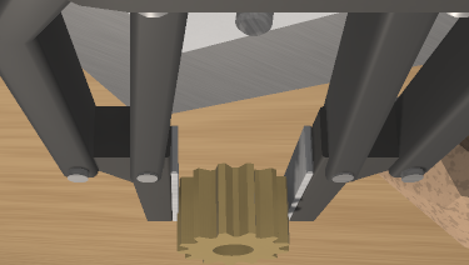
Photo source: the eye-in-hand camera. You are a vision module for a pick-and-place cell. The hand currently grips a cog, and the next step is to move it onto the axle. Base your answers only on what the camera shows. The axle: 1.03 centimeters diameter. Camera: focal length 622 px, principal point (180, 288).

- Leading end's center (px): (231, 185)
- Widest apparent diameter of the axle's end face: 28 px
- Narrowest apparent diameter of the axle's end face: 18 px
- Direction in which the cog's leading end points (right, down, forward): [0.00, -0.97, 0.22]
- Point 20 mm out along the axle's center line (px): (245, 91)
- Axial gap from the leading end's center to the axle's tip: 45.4 mm
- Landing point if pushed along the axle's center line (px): (250, 37)
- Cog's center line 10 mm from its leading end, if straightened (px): (227, 220)
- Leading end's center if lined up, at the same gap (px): (234, 178)
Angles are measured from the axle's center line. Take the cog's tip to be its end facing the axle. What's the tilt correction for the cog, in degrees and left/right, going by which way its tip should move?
8° right
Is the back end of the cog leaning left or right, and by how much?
Right, 8°
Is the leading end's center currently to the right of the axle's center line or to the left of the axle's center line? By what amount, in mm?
0.4 mm left
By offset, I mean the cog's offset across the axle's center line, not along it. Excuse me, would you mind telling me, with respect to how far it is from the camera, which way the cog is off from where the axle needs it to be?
Too far from the camera
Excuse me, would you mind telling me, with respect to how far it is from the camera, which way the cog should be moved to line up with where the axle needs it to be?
Nearer the camera
